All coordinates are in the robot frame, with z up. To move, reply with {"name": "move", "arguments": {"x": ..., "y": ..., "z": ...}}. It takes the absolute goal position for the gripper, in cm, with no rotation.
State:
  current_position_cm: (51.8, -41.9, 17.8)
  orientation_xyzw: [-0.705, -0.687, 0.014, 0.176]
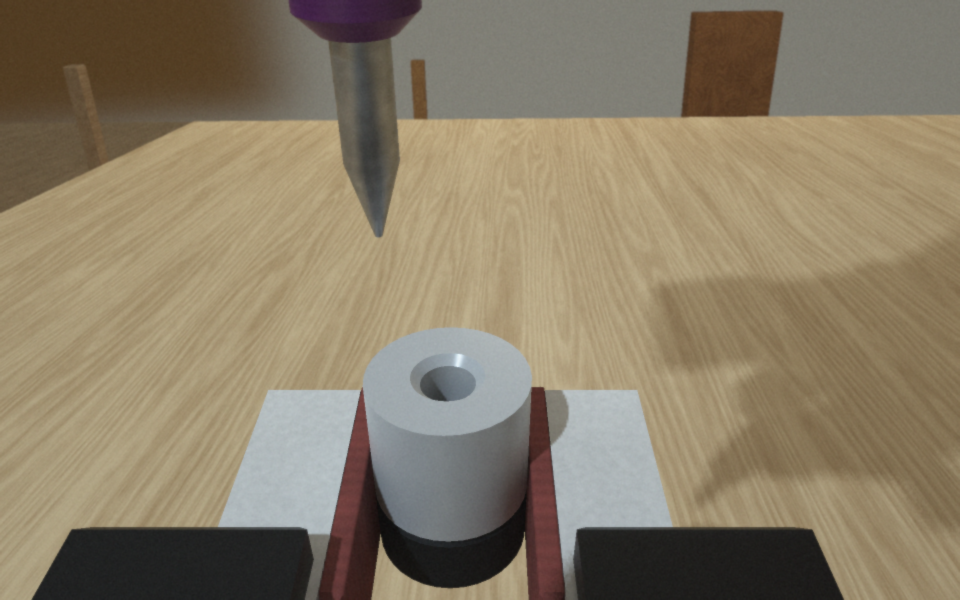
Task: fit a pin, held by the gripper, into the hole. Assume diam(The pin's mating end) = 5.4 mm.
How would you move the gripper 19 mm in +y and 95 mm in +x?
{"name": "move", "arguments": {"x": 61.3, "y": -40.0, "z": 17.8}}
